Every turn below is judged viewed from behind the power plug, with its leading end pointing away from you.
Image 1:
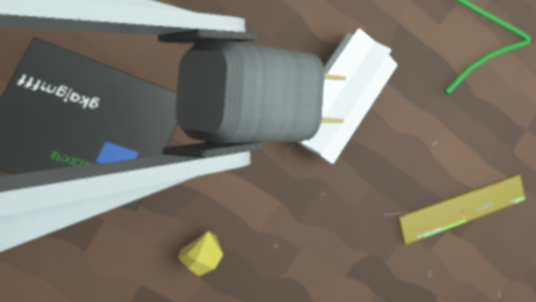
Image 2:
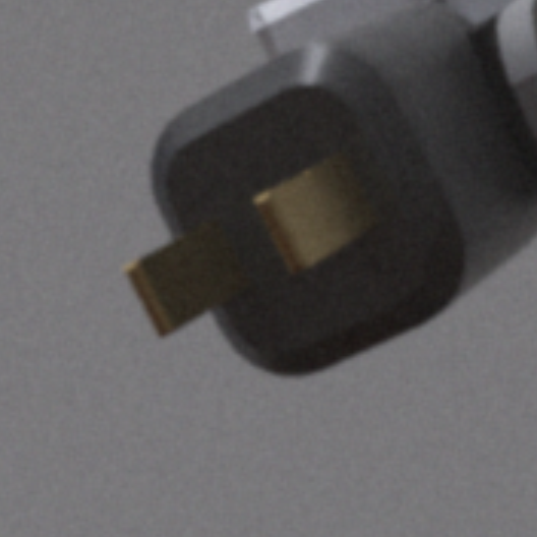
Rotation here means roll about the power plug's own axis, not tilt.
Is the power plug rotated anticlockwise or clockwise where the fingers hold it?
clockwise
